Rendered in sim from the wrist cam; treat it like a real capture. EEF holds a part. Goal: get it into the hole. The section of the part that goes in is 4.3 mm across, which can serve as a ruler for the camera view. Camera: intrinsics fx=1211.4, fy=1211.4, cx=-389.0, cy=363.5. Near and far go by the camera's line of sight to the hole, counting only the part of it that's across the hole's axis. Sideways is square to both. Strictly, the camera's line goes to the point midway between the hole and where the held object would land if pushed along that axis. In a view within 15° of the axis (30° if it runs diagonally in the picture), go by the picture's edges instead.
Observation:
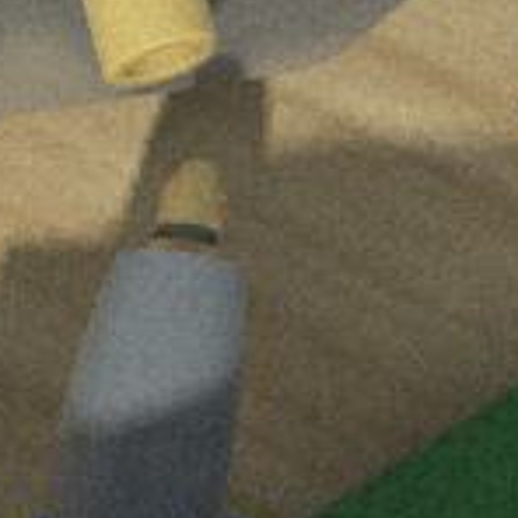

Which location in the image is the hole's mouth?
(161, 64)
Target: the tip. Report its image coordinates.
(199, 164)
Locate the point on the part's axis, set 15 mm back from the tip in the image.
(159, 362)
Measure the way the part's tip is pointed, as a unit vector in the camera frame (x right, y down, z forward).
[0.24, -0.97, 0.10]
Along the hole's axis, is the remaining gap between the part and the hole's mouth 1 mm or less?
no
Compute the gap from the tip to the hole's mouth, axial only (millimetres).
7.2
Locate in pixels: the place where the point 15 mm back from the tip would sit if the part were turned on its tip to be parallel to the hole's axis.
(256, 361)
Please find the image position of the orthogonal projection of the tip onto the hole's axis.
(187, 156)
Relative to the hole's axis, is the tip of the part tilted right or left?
right
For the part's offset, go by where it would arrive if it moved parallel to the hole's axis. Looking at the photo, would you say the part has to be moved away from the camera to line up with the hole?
No
